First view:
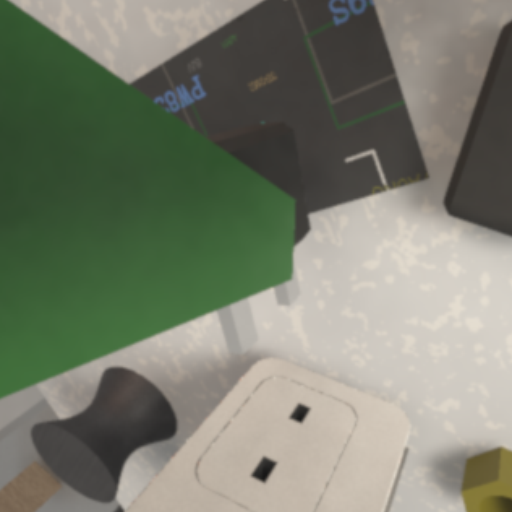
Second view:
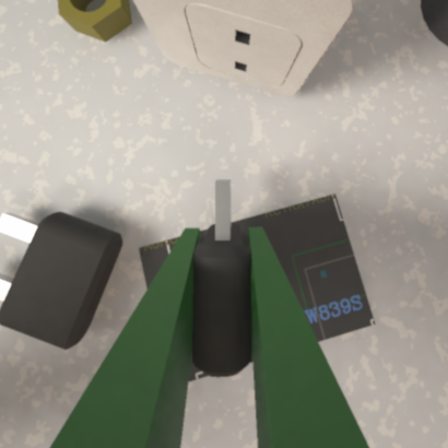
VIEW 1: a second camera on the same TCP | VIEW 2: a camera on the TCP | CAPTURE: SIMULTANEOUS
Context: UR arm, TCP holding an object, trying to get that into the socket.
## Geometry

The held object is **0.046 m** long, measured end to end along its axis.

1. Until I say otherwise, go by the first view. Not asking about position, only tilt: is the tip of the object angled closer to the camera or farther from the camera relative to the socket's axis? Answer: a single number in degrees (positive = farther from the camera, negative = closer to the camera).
-9

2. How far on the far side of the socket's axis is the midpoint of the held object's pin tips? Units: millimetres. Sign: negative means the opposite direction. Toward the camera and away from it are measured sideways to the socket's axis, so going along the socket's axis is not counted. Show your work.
The first view: tip at [269, 322], socket at [283, 439]
The second view: tip at [224, 179], socket at [241, 53]
Let g be the gap along the axis, d the offset away from the first view's camera, and s the offset to the right in the first view
s ≈ -6.5 mm
In the first view it looks 27.4 mm out along the axis: 0.59 g + 0.8 d + 0.03 s = 27.4
In the second view it looks 38.4 mm out along the axis: 0.91 g + 0.35 d + 0.23 s = 38.4
Solving: g = 42.7 mm, d = 3.0 mm
Answer: 3.0

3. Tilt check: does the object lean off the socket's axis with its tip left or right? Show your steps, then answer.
Tip at [269, 322]
30 mm back along its center line: [241, 209]
If it were straight, that would be at [275, 215]
The difference has a component of 35.4 px left
At about 4.59 px/mm, that's 35.4 / 4.59 = 7.7 mm
Its tail end leans asin(7.7 / 30) = 15° that way, so its tip points right
Answer: Right
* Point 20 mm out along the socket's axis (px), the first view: [288, 393]
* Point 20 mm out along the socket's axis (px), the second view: [224, 107]
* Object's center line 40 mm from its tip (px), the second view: [224, 311]
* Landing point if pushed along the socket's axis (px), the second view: [261, 59]
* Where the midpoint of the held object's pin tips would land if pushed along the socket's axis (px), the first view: [262, 430]
